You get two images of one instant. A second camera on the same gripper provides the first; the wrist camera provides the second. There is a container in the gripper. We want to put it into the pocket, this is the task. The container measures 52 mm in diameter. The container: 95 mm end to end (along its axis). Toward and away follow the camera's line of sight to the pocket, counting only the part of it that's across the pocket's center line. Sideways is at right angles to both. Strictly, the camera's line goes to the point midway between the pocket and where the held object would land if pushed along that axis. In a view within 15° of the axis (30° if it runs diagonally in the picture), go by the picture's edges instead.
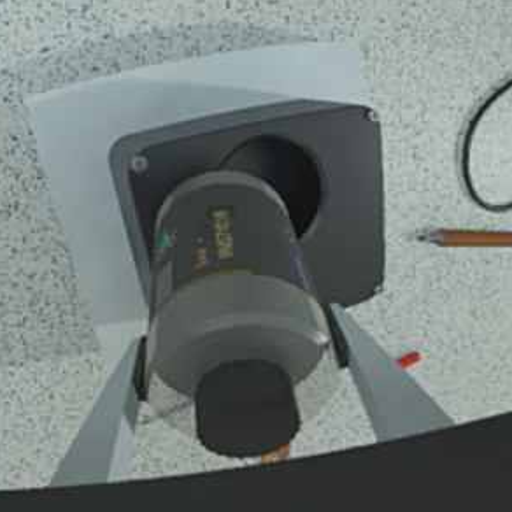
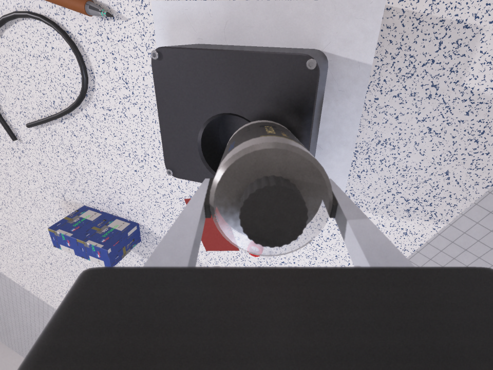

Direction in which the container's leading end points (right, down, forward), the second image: [0.00, -0.32, 0.95]
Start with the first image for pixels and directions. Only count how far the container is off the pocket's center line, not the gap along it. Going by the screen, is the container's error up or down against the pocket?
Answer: The error is down on the screen.
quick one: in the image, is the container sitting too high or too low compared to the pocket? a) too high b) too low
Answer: b
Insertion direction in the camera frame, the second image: [0.33, -0.45, 0.83]
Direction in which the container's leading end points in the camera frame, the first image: [-0.04, -0.68, 0.74]
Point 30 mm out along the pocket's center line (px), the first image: (308, 216)
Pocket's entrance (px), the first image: (271, 198)
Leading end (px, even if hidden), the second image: (262, 158)
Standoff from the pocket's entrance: 11.4 mm
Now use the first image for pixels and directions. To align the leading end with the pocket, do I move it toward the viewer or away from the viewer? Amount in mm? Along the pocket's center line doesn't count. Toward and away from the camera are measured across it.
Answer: Away, 18.5 mm
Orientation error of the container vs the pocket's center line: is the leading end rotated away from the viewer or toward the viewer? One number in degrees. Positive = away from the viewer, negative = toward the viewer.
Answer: 7
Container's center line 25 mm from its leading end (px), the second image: (264, 167)
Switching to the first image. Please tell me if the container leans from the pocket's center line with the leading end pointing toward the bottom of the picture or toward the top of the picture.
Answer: Up
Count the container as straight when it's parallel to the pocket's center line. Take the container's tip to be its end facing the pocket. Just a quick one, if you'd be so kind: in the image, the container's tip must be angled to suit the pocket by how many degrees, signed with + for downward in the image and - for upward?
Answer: +20°
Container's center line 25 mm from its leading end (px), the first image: (227, 265)
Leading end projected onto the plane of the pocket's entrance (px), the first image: (212, 221)
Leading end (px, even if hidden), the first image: (222, 229)
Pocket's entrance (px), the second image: (231, 150)
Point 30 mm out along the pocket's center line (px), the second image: (213, 166)
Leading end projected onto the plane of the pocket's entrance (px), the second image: (267, 152)
